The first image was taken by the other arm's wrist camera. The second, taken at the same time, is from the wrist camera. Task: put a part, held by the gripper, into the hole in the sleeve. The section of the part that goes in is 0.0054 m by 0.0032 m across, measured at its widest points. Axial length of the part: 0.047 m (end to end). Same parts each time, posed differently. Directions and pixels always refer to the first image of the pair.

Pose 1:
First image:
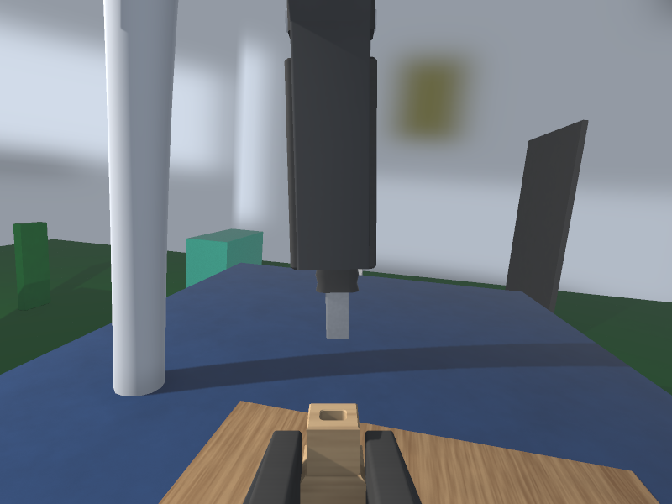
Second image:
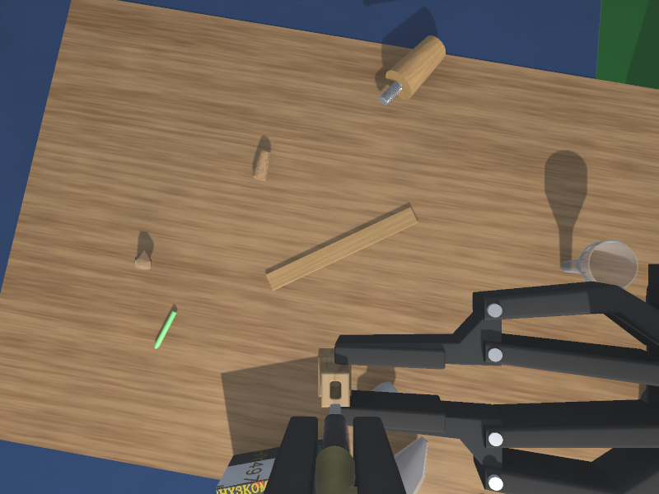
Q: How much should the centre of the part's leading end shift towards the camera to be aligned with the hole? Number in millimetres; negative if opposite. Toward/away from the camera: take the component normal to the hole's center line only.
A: +0.5

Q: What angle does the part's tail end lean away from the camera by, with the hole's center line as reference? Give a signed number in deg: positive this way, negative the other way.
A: +2

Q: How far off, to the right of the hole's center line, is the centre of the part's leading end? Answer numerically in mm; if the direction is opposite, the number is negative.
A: +1.1

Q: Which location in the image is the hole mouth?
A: [333, 414]

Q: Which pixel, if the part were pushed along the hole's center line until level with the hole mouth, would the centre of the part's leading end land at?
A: [337, 413]

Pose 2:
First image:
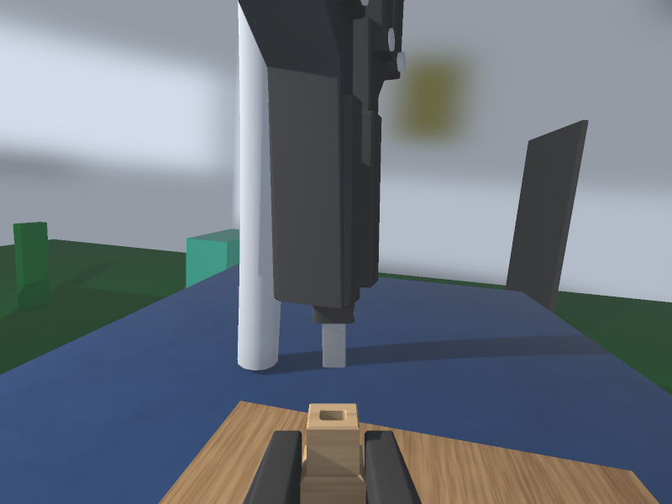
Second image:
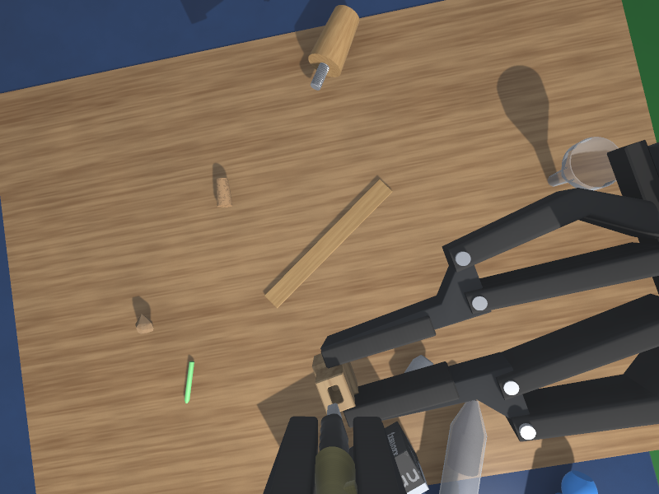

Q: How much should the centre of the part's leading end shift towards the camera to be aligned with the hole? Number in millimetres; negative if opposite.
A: 0.0

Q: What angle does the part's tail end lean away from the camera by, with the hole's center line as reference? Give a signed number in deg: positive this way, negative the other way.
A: 0

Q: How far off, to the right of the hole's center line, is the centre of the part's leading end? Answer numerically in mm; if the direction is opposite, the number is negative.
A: +0.3

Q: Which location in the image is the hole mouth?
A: [333, 414]

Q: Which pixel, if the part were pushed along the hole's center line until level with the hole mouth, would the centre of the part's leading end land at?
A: [334, 414]

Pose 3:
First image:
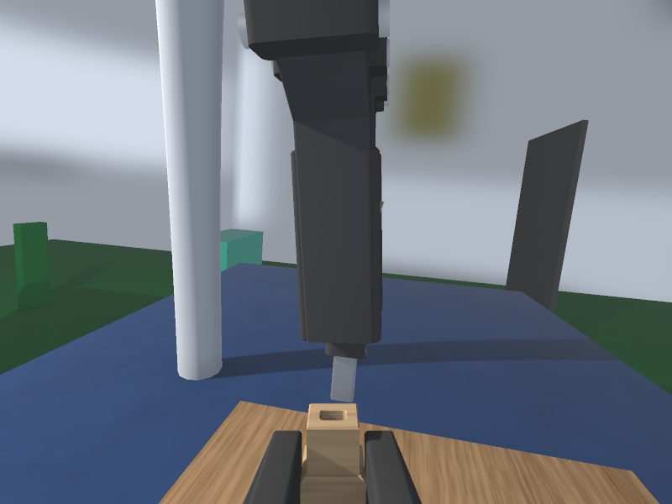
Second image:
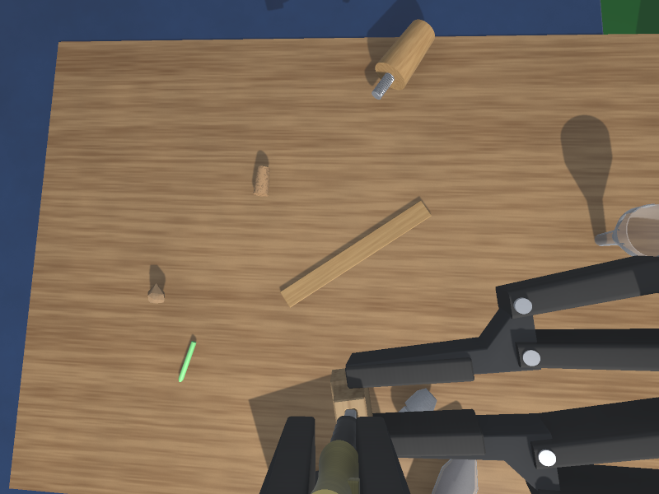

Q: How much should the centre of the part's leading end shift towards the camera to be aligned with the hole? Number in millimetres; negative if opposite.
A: 0.0

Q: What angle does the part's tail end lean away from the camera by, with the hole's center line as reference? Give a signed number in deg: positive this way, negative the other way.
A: +5

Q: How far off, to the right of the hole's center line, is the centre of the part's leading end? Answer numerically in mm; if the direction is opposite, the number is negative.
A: +2.1

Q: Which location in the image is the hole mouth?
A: [333, 414]

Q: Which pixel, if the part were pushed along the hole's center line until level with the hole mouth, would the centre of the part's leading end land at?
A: [342, 414]

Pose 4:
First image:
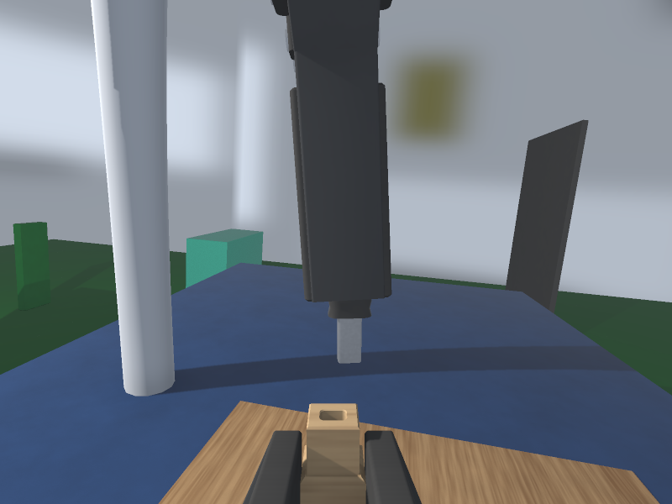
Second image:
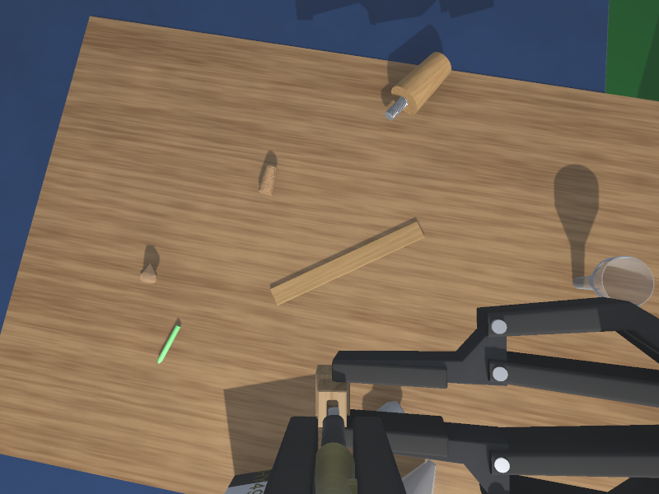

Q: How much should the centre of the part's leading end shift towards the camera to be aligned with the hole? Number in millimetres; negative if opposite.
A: -0.8

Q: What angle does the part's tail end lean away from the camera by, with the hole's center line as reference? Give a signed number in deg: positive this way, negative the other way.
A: 0

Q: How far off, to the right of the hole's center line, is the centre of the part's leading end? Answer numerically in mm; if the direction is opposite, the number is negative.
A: +3.7

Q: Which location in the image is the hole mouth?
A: [333, 414]

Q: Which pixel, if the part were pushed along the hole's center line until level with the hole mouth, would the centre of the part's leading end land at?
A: [348, 416]

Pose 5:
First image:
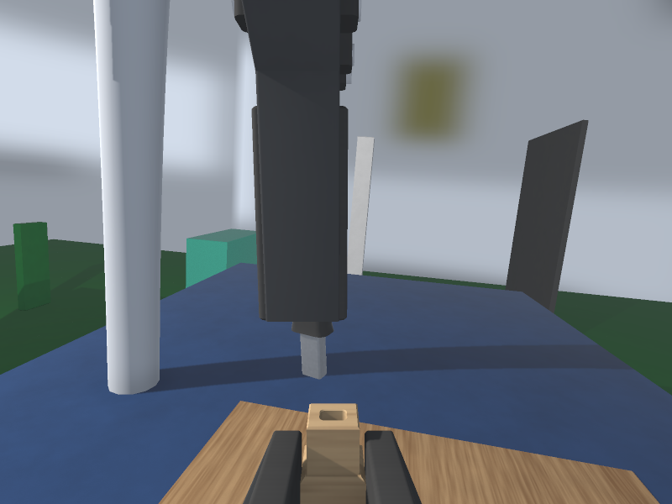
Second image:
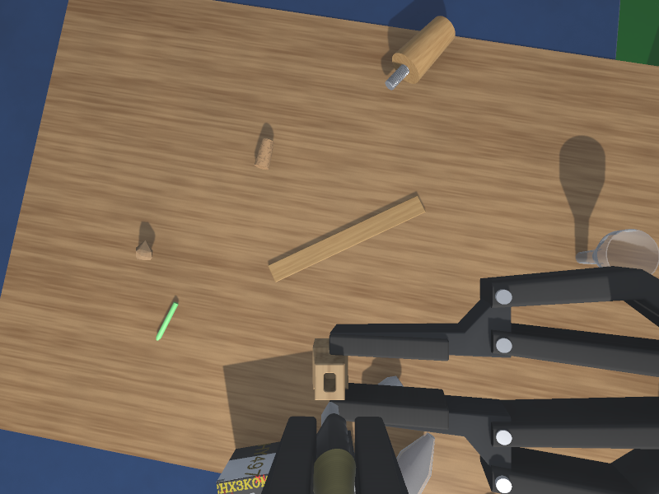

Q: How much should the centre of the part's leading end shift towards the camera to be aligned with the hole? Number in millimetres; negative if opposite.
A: 0.0

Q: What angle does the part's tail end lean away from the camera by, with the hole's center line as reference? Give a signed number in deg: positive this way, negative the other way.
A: -3

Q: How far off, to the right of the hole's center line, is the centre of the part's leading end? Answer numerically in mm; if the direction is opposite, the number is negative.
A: -4.4

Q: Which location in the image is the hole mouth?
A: [333, 414]

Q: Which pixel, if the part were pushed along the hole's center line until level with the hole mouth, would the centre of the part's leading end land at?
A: [315, 415]

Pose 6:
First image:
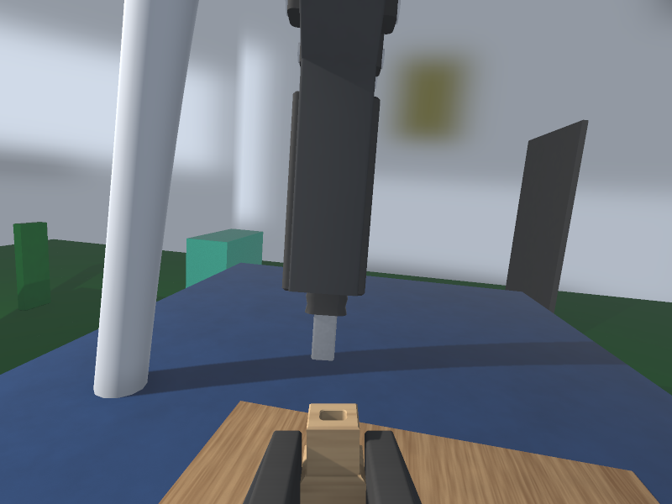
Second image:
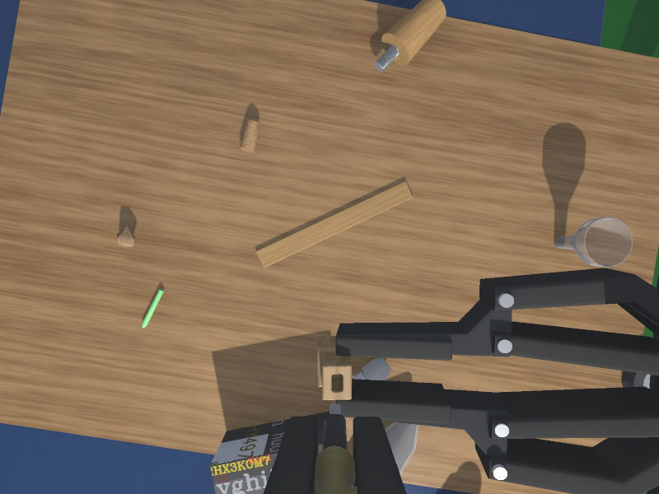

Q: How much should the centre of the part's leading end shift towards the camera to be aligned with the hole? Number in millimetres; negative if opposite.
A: +1.5

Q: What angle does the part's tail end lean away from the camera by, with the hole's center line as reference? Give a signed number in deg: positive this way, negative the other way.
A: +4

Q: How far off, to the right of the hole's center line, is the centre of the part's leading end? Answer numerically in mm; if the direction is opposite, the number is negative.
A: -2.5

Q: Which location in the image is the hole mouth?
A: [333, 414]

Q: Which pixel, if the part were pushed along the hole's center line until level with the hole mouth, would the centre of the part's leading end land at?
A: [323, 411]
